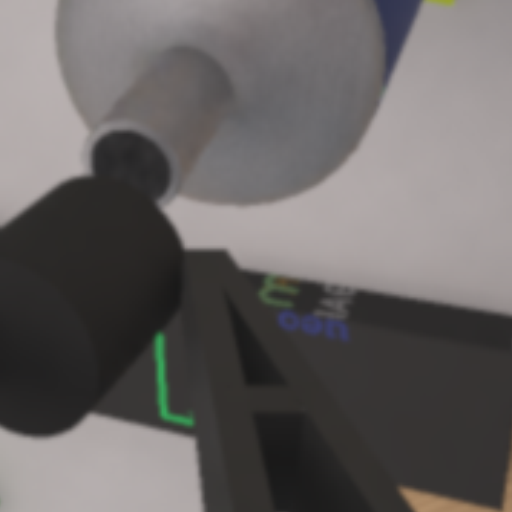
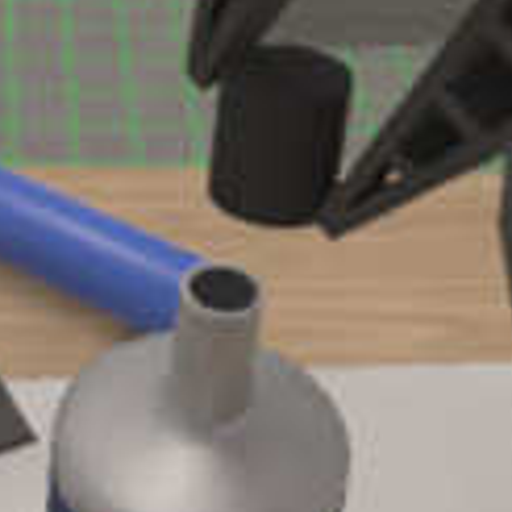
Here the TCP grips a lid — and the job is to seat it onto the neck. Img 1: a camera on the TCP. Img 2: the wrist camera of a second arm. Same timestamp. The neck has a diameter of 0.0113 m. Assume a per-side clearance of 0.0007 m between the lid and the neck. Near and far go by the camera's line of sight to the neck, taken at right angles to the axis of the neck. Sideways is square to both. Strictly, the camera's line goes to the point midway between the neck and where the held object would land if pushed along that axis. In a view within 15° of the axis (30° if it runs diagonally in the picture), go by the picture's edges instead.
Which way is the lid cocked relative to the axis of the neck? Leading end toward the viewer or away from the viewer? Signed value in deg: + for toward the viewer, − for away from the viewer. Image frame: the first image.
-3
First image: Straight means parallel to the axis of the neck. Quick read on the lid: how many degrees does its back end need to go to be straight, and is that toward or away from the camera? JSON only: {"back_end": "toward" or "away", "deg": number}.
{"back_end": "away", "deg": 3}
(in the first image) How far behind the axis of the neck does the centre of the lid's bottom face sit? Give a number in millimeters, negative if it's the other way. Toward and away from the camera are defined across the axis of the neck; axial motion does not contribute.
-3.3
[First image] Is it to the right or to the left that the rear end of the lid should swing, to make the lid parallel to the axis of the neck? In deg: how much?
Right, 8°
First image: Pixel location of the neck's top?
(130, 168)
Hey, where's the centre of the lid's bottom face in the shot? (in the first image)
(109, 255)
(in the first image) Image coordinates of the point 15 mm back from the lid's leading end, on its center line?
(25, 333)
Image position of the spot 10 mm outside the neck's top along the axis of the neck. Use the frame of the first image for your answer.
(94, 217)
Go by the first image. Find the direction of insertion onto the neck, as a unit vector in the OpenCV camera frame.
[0.42, -0.47, 0.78]
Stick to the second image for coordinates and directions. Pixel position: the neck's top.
(222, 288)
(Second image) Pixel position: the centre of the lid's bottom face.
(270, 197)
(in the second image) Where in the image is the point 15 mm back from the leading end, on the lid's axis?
(285, 89)
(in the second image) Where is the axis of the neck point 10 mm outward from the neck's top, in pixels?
(230, 229)
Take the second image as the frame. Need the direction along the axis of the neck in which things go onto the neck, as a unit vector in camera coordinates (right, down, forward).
[-0.10, 0.86, 0.51]
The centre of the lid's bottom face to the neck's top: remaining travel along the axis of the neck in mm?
17.1 mm
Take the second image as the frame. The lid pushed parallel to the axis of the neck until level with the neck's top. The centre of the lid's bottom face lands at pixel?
(255, 300)
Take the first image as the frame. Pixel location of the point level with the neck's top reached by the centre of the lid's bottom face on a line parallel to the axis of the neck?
(170, 165)
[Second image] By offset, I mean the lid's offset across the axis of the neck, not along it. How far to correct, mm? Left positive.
4.5 mm
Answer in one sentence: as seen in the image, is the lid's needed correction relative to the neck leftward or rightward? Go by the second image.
Its needed correction is leftward.
